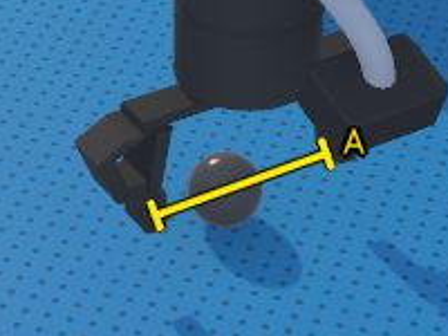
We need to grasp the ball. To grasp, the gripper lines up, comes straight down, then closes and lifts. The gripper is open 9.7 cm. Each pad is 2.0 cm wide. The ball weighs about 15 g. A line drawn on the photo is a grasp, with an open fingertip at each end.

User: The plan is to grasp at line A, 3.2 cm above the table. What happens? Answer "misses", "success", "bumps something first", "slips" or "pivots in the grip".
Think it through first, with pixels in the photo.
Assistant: Open fingertips: (155, 215) and (326, 153)
Way in: clear.
The fingers overlap it by 0.4 cm from their tips.
They meet a corner or a slope.
That's too steep for friction to hold.
Answer: slips
